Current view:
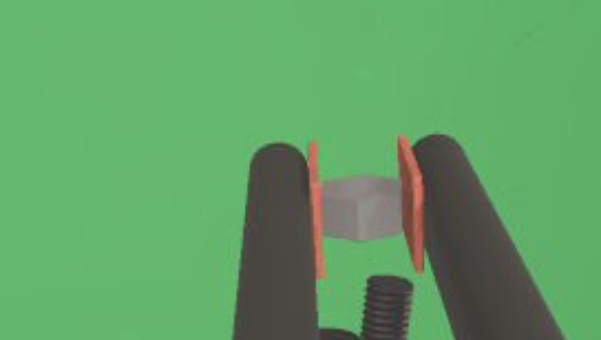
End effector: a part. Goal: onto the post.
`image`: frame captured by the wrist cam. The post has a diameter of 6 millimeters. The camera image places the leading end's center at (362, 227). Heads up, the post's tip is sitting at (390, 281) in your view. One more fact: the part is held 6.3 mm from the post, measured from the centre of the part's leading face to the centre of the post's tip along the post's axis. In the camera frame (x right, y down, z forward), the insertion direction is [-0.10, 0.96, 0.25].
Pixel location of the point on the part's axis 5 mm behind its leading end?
(361, 187)
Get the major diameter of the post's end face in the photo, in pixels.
48 px
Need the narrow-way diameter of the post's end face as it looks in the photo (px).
14 px
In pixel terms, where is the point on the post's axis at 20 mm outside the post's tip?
(410, 118)
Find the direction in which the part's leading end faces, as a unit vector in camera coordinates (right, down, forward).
[0.05, 0.95, 0.30]
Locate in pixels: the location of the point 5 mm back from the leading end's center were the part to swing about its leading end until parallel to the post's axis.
(367, 187)
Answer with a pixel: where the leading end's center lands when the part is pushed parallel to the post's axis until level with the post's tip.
(356, 277)
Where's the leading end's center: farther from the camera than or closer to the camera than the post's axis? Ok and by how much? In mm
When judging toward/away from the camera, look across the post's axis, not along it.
Farther, 0.1 mm
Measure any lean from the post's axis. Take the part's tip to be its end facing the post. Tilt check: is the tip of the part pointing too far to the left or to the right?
right
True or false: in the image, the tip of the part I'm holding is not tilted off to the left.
True
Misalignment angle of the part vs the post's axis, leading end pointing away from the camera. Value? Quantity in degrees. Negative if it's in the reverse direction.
4
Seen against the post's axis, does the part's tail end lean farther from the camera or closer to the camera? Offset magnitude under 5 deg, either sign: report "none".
none
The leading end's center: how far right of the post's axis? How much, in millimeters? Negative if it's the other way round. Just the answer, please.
-4.1
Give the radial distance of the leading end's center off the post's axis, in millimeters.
4.1 mm
